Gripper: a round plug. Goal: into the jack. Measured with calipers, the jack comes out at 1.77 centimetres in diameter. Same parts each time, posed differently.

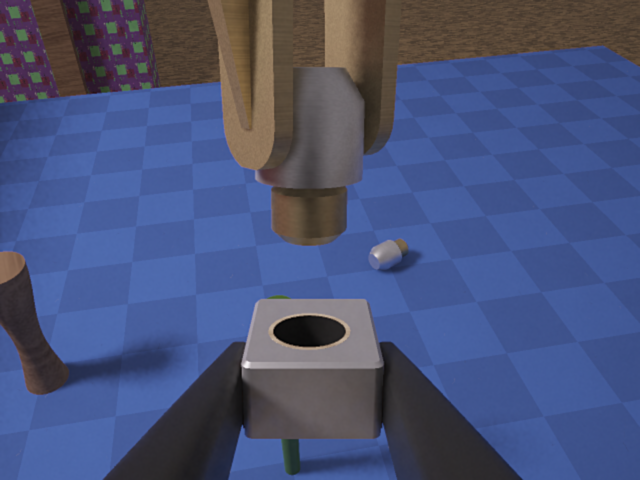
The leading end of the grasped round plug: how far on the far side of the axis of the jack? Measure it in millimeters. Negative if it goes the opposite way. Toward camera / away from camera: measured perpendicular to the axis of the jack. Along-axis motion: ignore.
0.0

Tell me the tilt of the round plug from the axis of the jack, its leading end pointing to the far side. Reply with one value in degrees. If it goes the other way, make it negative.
0

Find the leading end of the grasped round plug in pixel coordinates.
(309,238)

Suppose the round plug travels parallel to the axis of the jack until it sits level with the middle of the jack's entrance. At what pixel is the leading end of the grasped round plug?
(309,330)

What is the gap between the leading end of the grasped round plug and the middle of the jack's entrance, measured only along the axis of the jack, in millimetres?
23.2 mm

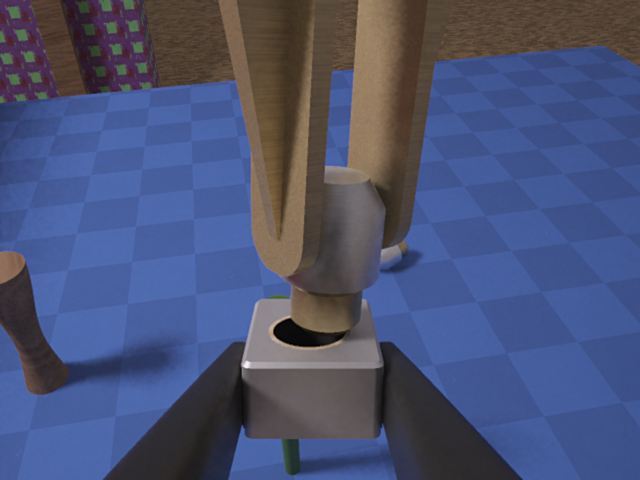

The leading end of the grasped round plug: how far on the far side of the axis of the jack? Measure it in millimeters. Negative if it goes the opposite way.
+1.9

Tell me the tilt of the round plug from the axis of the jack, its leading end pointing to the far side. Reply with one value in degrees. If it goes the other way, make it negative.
+4

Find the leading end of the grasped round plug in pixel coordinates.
(324,323)

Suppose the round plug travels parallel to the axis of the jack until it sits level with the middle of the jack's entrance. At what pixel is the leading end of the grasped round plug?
(324,327)

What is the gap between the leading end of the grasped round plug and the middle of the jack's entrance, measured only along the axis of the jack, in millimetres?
0.9 mm

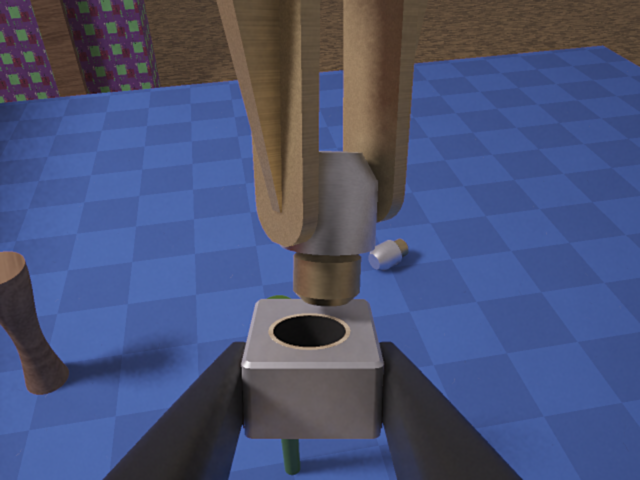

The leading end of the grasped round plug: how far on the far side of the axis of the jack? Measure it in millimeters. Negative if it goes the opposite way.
+9.8

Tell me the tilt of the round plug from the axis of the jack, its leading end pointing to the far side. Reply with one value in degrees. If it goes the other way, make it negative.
-7

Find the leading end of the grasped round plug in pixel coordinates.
(326,300)

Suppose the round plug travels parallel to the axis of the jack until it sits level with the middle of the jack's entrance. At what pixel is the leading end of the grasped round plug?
(326,313)

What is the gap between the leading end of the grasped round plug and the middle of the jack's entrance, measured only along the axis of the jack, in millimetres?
3.8 mm

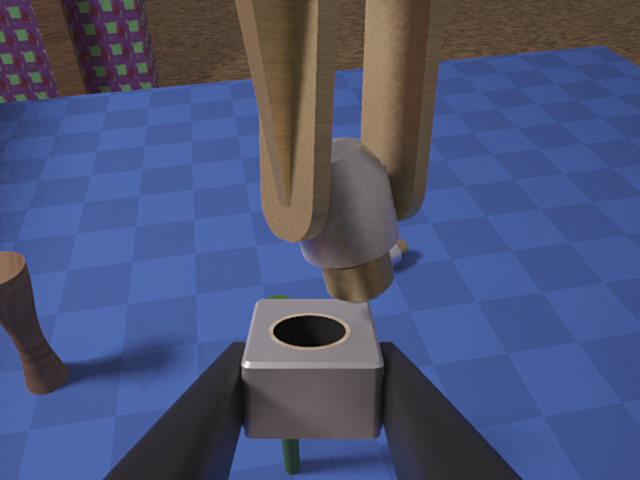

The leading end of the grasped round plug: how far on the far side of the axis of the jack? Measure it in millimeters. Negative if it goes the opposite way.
+8.7

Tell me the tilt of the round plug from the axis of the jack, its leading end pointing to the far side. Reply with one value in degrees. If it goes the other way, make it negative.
+11

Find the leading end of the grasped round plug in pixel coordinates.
(362,289)

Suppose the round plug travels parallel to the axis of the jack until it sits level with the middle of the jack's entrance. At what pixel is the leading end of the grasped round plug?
(361,316)

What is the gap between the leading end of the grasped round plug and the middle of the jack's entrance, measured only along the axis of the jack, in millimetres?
7.4 mm

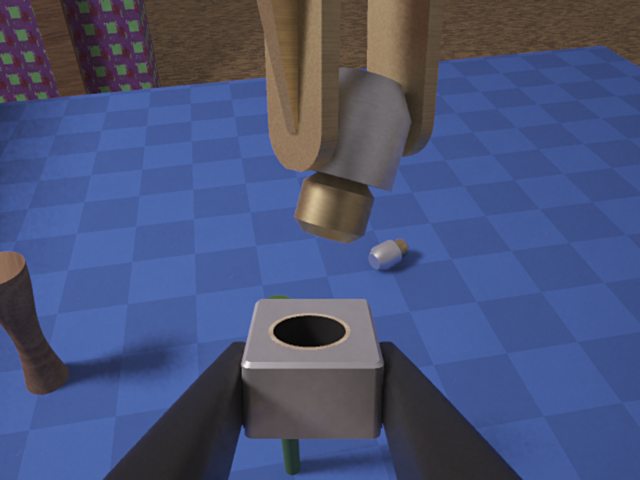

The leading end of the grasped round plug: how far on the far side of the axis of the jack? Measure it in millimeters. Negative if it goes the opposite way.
+3.5

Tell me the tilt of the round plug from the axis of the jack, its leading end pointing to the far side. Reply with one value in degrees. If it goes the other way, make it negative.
-11

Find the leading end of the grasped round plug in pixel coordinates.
(326,236)

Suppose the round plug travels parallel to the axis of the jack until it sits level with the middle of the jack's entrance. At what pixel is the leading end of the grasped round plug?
(325,324)

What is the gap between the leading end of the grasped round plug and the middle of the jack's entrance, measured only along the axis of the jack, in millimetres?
22.6 mm
